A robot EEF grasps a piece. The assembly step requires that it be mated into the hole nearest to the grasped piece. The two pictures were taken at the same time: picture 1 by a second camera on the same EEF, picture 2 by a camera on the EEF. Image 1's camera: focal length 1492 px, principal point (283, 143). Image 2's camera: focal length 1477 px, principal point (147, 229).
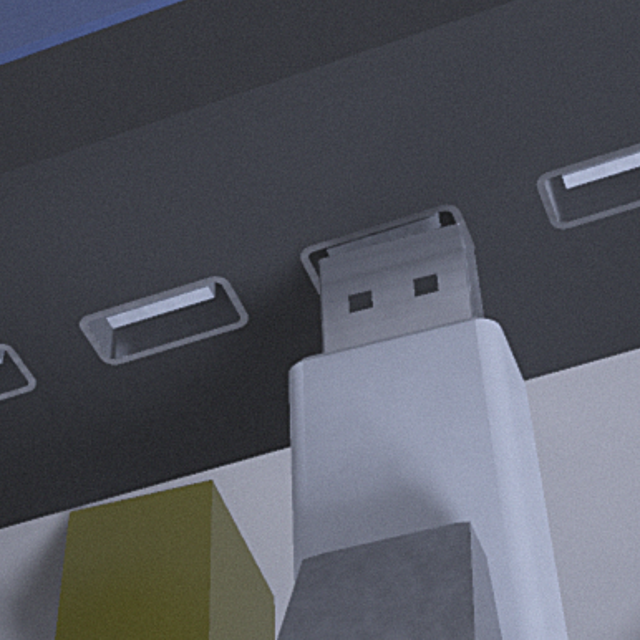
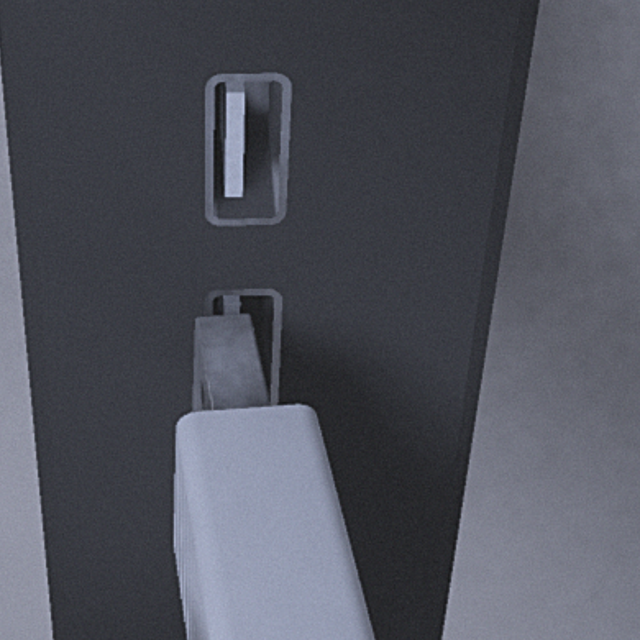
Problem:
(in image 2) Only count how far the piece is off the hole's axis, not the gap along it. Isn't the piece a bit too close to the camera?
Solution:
Yes
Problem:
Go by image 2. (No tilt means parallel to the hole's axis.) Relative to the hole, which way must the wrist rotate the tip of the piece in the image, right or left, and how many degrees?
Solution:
Right, 5.5 degrees
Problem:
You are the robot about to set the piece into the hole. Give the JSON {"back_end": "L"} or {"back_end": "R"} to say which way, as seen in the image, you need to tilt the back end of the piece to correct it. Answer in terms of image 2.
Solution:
{"back_end": "L"}
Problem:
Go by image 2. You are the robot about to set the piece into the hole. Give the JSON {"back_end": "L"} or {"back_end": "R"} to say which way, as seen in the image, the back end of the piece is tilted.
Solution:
{"back_end": "R"}
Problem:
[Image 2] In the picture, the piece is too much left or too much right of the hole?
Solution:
Too much left
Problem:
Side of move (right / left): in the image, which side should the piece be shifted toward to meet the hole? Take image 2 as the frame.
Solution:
Right
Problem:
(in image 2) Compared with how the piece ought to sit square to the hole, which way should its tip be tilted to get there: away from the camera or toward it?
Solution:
Away from the camera
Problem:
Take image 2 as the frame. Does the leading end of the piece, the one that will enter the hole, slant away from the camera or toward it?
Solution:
toward
